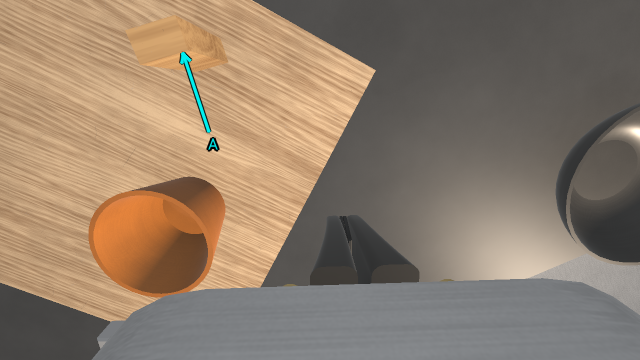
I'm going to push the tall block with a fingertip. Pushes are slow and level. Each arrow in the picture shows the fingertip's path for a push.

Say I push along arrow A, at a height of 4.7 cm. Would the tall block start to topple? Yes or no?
Yes
